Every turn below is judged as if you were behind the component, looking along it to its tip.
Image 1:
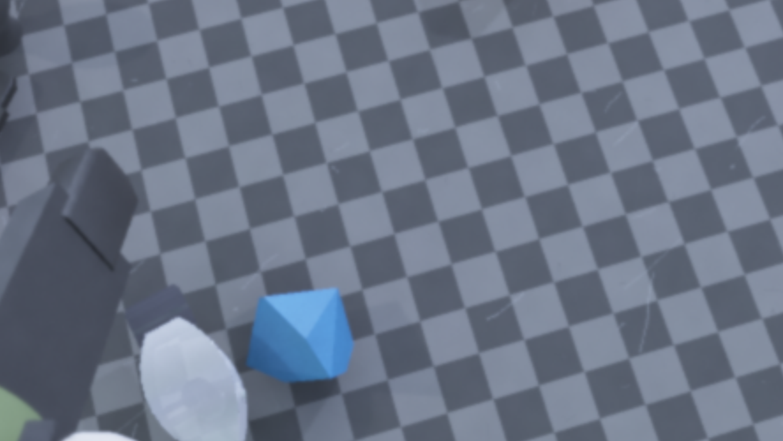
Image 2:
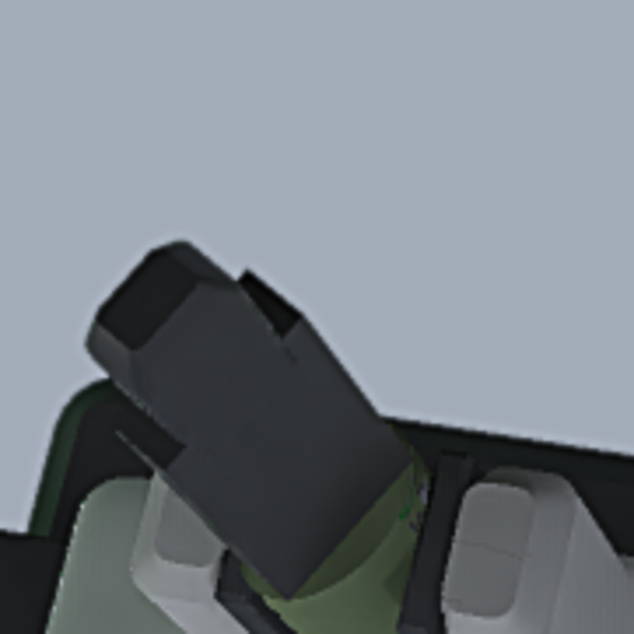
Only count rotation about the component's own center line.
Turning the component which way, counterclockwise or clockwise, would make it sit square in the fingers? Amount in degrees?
29° clockwise
